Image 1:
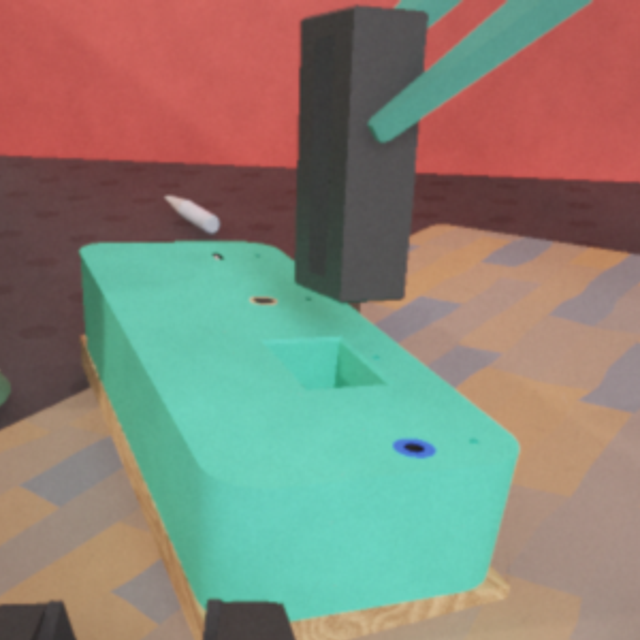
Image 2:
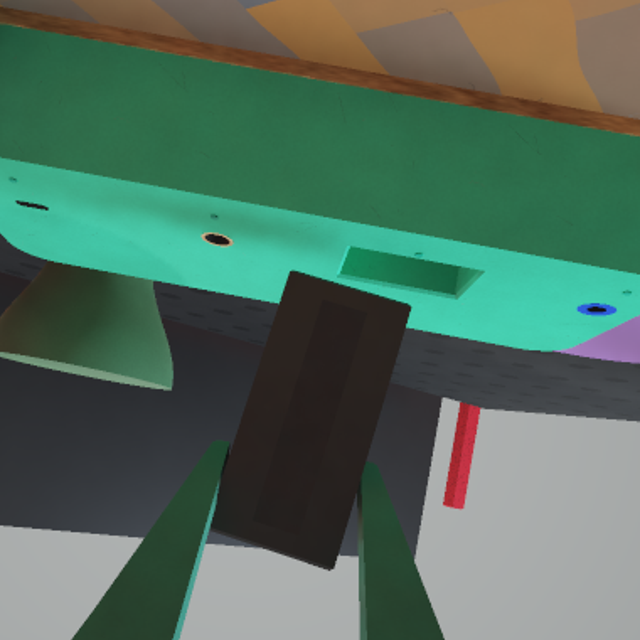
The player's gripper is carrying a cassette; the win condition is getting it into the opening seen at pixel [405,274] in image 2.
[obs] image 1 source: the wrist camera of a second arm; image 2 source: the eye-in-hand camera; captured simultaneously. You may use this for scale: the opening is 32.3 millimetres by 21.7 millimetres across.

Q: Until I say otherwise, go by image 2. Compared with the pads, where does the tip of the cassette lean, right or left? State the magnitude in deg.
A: right, 10°
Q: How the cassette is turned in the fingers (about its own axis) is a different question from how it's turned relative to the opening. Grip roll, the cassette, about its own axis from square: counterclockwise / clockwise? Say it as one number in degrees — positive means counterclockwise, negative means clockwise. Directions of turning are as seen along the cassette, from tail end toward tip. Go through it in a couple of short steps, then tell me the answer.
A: Across its tip, its midline runs from [293, 281] to [402, 314]
Square in the fingers, that would run from [293, 281] to [402, 314]
So it's rolled about 0°
Final answer: 0
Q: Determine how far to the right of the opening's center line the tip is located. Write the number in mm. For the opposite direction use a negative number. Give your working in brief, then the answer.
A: Tip at [347, 297], opening at [405, 274]
Gap along the axis ≈ 12.8 mm
Pushed straight in, it lands at [356, 248]
Its miss has a component of 52.9 px left
Scale that way ≈ 4.0 px/mm
Offset = 52.9 / 4.0 = 13.2 mm
Final answer: -13.2
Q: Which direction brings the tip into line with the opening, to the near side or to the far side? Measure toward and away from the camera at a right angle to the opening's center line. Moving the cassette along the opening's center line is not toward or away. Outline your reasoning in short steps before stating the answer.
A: Image 2: tip at [347, 297], opening at [405, 274]
Image 1: tip at [347, 292], opening at [325, 361]
Let g be the gap along the axis, d the offset away from image 2's camera, and s the offset to the right in image 2
s ≈ -13.2 mm
In image 2 it looks 7.3 mm out along the axis: 0.93 g + 0.36 d + 0.01 s = 7.3
In image 1 it looks 3.9 mm across the axis (right is positive): -0.85 d + 0.53 s = 3.9
Solving: g = 13.0 mm, d = -12.8 mm
Final answer: far side
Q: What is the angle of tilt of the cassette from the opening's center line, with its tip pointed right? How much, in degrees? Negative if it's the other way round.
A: 7
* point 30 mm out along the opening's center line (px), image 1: [338, 239]
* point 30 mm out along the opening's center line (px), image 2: [387, 385]
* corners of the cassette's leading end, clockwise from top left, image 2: [293, 270], [408, 304], [396, 323], [292, 292]
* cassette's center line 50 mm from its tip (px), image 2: [285, 496]
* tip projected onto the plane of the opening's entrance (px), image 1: [341, 339]
